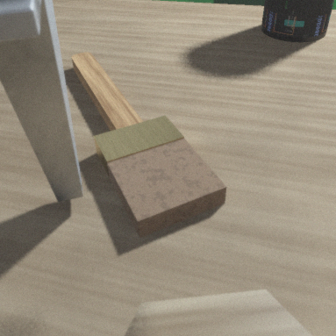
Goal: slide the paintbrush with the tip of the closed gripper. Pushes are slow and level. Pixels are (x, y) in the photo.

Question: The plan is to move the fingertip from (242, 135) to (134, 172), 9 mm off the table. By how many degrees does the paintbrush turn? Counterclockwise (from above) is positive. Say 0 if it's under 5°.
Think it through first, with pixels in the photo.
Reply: In the photo, it goes mostly left.
The center of mass is at (128, 129).
The push's line passes below the center of mass.
Pushing left, below the center of mass, turns it clockwise.
Answer: -20
